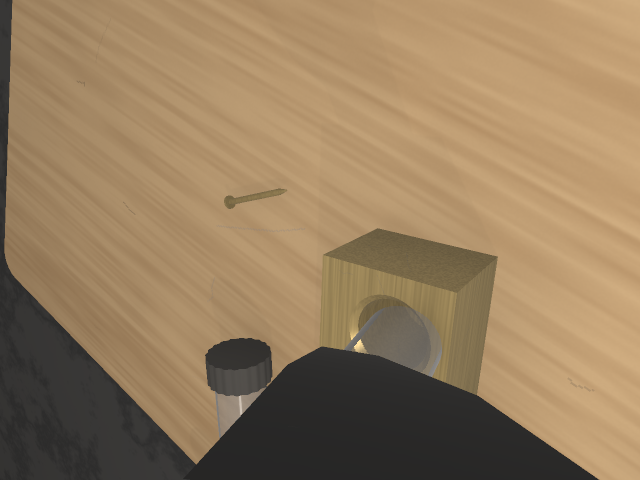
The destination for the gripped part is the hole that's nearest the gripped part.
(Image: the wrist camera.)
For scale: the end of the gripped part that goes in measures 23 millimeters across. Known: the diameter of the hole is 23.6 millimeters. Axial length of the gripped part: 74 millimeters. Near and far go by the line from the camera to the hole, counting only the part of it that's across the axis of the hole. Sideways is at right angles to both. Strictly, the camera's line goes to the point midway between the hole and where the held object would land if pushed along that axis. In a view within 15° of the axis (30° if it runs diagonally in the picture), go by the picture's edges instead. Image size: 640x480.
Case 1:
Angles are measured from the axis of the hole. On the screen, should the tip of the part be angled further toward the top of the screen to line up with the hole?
No
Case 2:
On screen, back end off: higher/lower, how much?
Lower, 8°
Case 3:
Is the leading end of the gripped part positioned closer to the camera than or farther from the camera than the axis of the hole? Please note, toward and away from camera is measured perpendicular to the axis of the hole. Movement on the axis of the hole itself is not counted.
closer
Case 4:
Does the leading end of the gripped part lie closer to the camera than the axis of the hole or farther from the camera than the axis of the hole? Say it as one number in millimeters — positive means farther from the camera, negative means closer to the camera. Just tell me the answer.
-6
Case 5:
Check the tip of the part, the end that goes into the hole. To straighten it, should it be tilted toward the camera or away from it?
Toward the camera
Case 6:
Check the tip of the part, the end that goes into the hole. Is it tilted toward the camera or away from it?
Away from it
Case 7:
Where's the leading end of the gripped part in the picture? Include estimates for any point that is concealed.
[403, 341]
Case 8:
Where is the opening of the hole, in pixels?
[388, 338]
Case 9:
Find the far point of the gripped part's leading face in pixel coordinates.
[380, 361]
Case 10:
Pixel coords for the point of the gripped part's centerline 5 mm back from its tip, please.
[398, 349]
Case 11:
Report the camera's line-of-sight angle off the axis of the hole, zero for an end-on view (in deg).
38
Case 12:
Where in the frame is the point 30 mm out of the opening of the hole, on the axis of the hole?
[332, 384]
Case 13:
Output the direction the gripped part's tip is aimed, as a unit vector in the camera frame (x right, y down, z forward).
[0.41, -0.26, 0.88]
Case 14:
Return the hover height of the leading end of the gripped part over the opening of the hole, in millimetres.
3
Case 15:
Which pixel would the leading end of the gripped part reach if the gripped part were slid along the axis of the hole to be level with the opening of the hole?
[408, 337]
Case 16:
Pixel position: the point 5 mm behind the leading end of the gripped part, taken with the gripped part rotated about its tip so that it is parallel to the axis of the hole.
[394, 348]
